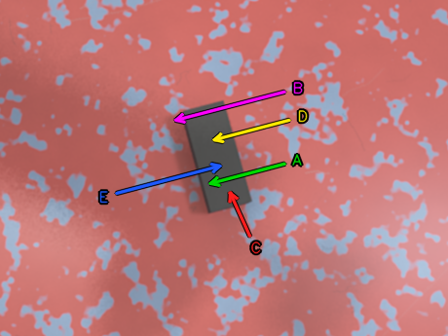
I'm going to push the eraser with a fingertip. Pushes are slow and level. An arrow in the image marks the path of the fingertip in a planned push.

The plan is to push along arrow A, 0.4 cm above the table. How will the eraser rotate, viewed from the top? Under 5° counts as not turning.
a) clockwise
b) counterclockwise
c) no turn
a
